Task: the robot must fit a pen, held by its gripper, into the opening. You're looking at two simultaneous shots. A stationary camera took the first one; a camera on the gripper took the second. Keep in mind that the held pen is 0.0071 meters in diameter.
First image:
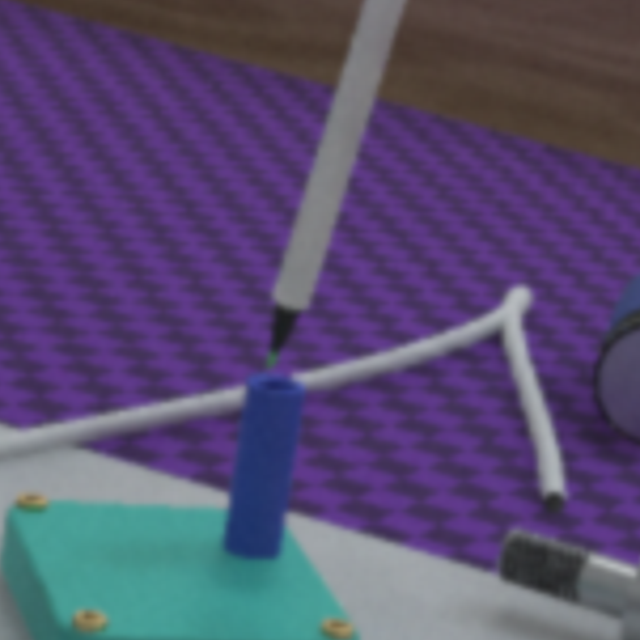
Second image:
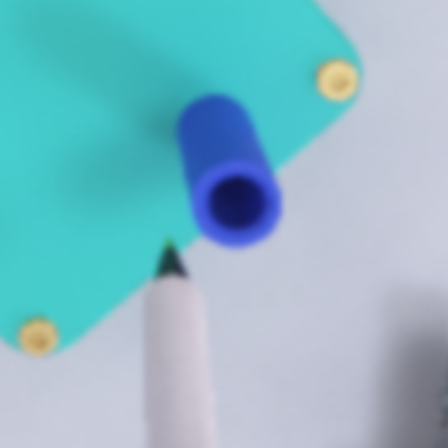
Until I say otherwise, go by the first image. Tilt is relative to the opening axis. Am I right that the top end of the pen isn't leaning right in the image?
No
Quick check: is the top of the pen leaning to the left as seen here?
No.
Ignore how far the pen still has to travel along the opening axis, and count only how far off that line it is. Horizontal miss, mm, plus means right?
-1.8 mm
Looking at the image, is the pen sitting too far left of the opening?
Yes
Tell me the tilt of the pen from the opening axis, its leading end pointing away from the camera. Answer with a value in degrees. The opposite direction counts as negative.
+5
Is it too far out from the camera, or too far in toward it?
Too far in toward the camera, 9.3 mm.
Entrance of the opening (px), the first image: x=276, y=383
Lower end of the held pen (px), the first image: x=269, y=368
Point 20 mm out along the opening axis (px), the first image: x=290, y=288
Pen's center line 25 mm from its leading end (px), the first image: x=305, y=254
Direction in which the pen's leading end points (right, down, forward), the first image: [-0.31, 0.90, 0.31]
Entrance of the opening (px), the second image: x=237, y=205
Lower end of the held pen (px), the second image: x=169, y=238
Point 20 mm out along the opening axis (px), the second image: x=253, y=261
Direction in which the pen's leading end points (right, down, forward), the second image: [0.06, -0.41, 0.91]
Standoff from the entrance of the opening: 5.7 mm
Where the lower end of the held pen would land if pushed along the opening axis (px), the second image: x=166, y=223
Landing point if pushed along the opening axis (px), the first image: x=265, y=395
